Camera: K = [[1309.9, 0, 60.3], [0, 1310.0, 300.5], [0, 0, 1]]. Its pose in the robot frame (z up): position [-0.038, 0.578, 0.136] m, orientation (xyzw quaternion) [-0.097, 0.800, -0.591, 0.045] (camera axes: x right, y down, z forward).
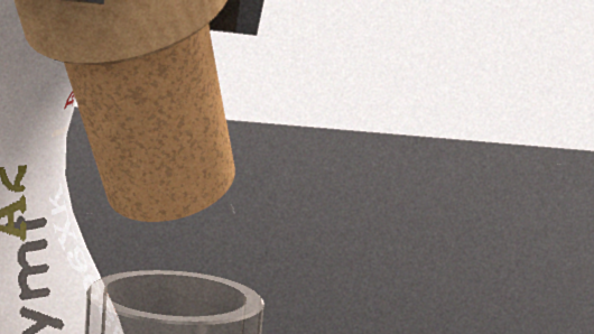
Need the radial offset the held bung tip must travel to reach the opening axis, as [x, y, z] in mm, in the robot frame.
[-2.4, 4.4, 0.0]

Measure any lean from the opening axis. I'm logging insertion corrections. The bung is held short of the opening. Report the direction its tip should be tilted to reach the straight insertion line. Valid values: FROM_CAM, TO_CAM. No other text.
TO_CAM

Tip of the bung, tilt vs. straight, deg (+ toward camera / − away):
-24°

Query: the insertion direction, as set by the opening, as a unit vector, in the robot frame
[0.00, 0.00, -1.00]

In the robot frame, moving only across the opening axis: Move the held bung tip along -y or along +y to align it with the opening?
+y

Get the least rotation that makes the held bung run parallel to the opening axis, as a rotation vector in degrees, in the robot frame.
[25, -12, 0]

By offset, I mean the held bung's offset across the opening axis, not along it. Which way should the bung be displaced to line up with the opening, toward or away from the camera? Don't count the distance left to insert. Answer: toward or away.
toward

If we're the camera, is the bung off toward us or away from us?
away from us

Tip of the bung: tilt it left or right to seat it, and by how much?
Left by 15°

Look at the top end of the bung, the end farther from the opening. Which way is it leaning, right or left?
Left
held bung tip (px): (170, 181)
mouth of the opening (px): (174, 294)
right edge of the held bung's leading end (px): (234, 171)
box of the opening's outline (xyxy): [103, 274, 246, 316]
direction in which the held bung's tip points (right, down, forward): [0.25, 0.75, 0.62]
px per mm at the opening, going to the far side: 1.9
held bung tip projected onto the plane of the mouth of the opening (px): (163, 284)
